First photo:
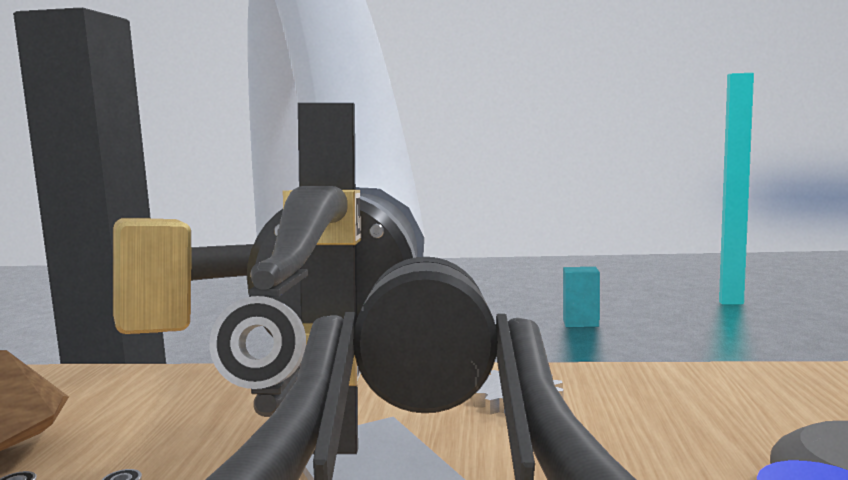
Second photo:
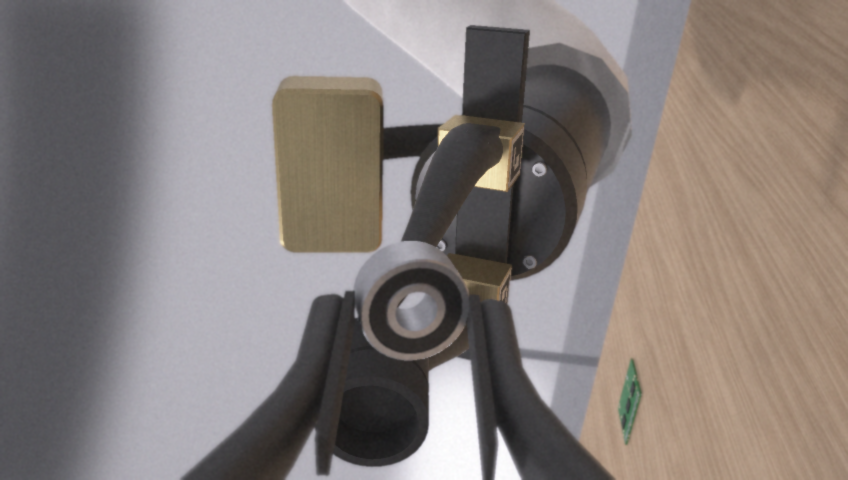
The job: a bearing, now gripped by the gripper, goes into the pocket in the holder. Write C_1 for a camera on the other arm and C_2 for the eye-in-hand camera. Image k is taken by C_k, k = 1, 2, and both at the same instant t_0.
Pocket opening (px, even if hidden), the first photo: [425, 316]
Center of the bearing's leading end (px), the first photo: [256, 342]
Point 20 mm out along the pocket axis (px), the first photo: [425, 299]
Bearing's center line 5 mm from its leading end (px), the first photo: [260, 342]
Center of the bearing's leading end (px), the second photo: [406, 290]
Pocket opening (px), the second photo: [371, 423]
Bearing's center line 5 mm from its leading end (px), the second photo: [412, 303]
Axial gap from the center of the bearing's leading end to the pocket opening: 5.3 mm
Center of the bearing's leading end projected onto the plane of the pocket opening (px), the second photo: [406, 275]
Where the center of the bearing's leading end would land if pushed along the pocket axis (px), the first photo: [249, 348]
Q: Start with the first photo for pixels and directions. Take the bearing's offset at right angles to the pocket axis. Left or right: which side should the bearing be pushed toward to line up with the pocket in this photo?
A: right
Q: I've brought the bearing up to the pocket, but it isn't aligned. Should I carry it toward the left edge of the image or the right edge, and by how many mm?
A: The right edge, 34.3 mm
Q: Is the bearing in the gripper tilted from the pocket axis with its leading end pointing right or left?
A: Right
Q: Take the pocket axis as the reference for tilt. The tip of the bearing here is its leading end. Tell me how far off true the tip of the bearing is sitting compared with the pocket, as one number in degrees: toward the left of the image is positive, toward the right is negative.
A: -4°
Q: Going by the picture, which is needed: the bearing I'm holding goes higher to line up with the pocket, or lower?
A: higher
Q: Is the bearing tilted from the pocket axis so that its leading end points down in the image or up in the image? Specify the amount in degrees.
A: 13 degrees up
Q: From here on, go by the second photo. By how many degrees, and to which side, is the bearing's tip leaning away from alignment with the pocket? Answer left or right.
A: 13 degrees, left
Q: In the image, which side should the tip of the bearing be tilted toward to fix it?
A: Right
